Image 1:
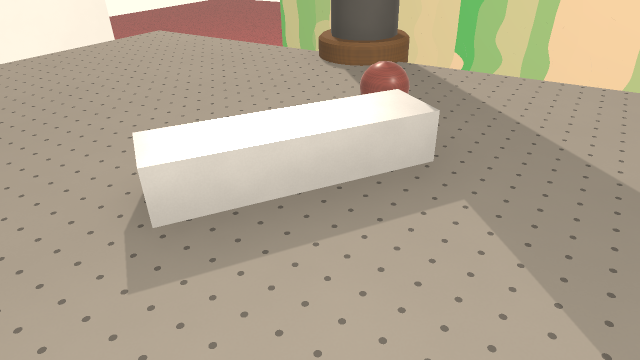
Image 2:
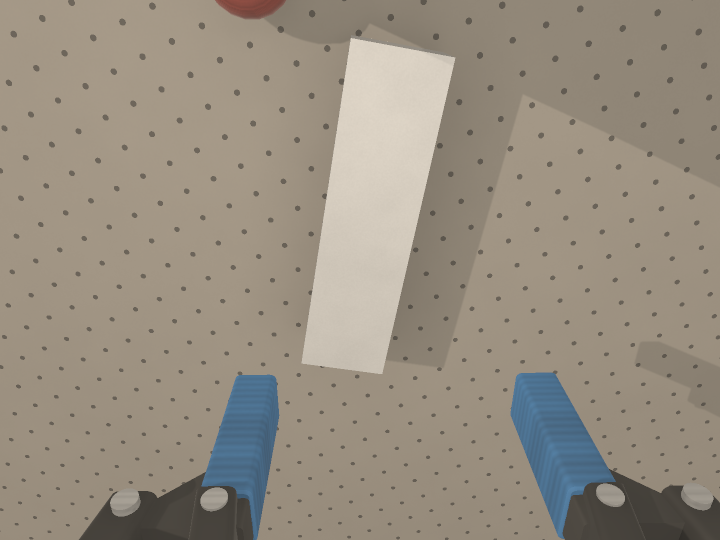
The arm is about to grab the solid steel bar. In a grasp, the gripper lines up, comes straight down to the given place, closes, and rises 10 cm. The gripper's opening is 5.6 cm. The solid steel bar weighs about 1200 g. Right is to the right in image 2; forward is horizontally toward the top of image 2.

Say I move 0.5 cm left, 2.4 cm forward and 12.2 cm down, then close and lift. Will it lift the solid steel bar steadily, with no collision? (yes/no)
no

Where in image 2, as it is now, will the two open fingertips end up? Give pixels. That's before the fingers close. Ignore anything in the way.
(299, 166) and (431, 166)

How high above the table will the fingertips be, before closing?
1.3 cm

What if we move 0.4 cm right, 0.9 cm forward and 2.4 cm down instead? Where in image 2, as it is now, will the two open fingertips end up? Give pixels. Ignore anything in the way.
(302, 313) and (507, 312)

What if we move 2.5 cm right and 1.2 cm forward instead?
(384, 352) and (627, 350)

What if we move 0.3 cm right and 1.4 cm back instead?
(295, 440) and (519, 438)

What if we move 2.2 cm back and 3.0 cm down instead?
(294, 391) and (478, 389)
